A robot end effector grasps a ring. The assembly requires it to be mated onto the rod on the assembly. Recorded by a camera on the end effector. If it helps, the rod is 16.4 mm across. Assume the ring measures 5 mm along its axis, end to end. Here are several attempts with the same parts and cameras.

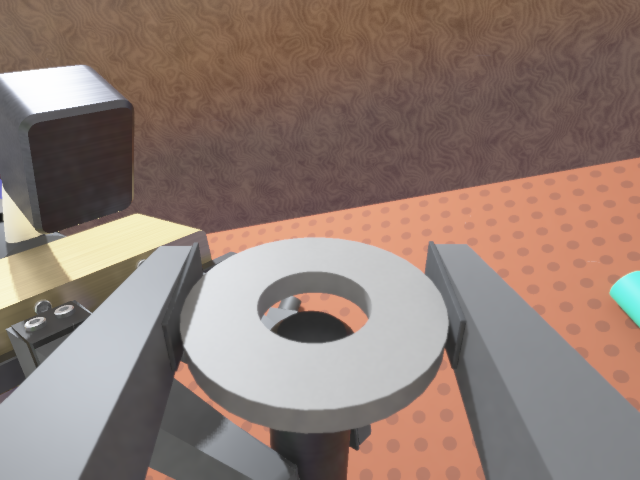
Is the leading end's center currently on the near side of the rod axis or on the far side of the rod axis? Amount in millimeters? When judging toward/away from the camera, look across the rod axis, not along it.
near side, 3.0 mm
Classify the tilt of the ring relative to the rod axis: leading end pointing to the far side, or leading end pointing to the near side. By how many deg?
far side, 2°
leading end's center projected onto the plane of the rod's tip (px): (314, 342)

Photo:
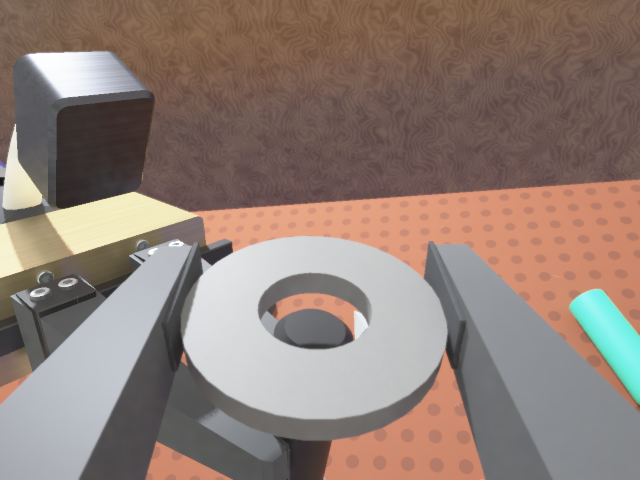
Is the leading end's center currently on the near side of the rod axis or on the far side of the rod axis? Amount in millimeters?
near side, 11.6 mm
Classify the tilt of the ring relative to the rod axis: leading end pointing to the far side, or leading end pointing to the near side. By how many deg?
far side, 4°
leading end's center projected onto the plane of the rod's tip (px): (307, 369)

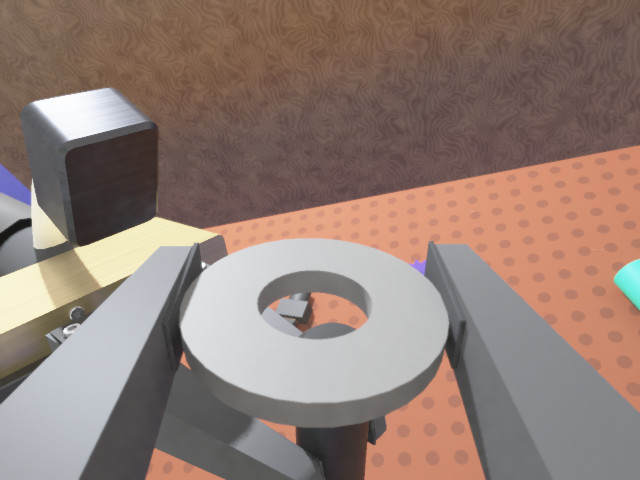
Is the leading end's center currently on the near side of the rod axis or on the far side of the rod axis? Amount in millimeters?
near side, 9.4 mm
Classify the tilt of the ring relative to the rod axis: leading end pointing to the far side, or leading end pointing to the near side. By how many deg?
near side, 2°
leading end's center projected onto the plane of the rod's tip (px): (314, 378)

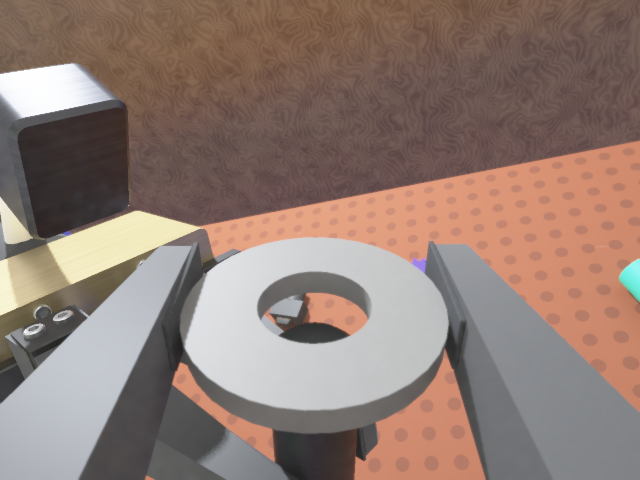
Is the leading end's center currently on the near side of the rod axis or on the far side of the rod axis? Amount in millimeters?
far side, 1.1 mm
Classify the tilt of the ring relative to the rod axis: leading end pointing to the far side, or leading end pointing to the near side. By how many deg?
0°
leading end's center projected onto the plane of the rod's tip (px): (314, 341)

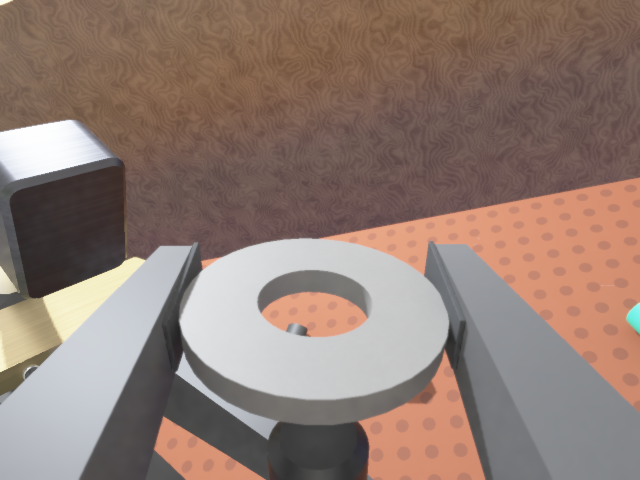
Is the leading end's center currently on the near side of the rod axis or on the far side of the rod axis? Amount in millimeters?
far side, 12.3 mm
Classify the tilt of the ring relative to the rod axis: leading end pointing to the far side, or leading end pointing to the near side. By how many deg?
0°
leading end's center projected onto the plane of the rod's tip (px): (314, 380)
